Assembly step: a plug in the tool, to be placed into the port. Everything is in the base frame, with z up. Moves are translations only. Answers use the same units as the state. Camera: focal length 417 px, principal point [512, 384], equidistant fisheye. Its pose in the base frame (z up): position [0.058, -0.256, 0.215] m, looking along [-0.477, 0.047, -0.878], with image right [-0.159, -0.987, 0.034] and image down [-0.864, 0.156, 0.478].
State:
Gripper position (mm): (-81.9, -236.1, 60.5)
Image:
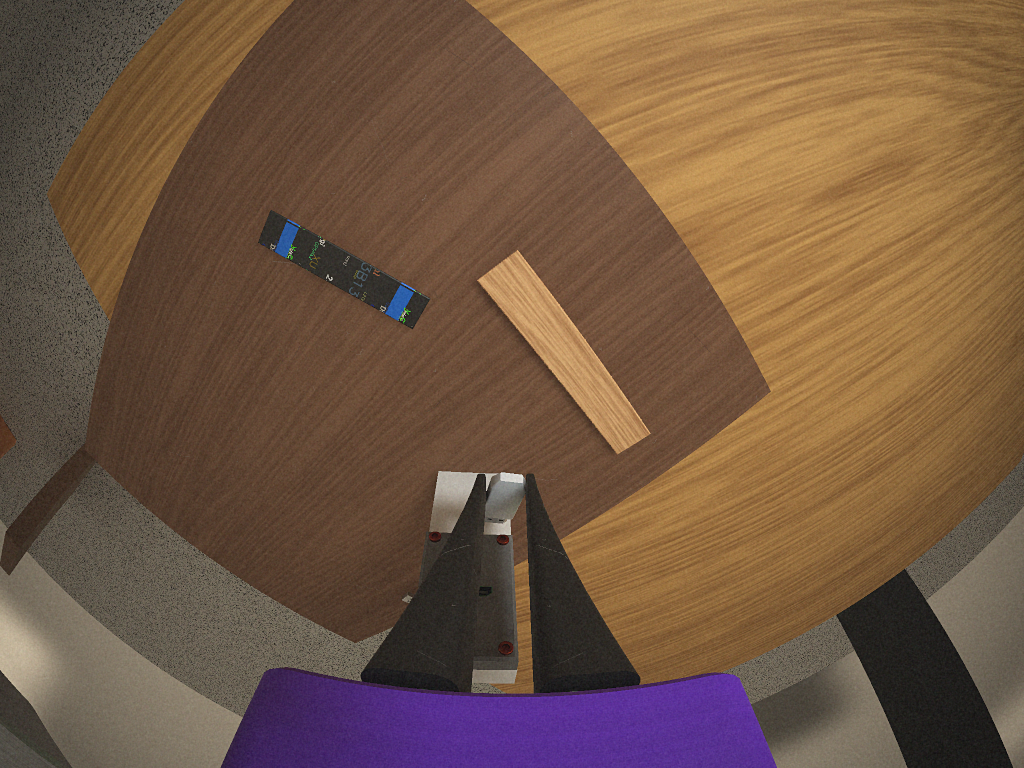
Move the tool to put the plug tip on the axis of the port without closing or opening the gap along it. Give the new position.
(-79.9, -227.7, 106.8)
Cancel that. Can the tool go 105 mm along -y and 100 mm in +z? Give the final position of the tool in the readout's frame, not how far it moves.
(-81.9, -341.1, 160.5)
